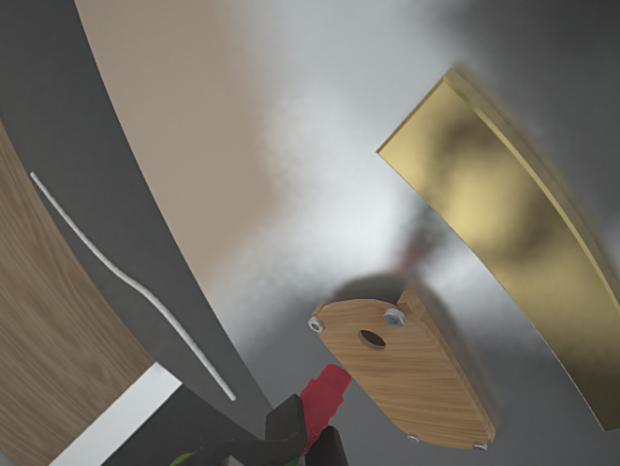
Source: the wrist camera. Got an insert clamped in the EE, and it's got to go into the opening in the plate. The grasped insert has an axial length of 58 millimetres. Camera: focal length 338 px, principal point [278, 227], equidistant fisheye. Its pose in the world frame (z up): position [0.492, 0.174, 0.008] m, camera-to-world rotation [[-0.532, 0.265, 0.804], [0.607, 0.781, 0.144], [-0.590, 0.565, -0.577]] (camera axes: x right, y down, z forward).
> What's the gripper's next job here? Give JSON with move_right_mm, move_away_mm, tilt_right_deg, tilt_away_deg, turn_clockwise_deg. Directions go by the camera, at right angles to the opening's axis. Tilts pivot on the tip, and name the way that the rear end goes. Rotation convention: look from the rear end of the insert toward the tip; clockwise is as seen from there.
{"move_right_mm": 2.8, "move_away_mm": -5.3, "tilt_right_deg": 0, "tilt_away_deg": 0, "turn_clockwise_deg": 0}
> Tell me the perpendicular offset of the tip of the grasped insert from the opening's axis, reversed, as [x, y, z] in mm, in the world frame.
[-5.9, -1.0, 0.0]
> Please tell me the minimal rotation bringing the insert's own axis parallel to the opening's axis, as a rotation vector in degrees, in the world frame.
[0, 0, 0]
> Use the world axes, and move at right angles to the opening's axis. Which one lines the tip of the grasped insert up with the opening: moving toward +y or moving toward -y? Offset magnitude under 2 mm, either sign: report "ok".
ok
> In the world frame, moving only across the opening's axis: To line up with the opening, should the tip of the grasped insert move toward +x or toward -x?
-x
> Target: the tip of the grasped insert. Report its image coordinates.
[339, 372]
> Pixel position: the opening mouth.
[370, 341]
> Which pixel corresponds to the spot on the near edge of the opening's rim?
[375, 334]
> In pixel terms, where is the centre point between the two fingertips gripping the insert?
[302, 420]
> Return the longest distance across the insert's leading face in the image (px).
29
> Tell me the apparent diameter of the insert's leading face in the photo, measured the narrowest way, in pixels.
11
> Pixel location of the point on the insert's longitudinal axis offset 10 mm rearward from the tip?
[319, 401]
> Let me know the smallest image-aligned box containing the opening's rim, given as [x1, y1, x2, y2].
[357, 331, 385, 351]
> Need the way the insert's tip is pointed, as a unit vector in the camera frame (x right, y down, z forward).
[0.59, -0.56, 0.58]
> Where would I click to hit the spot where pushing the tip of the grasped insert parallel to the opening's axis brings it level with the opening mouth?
[357, 344]
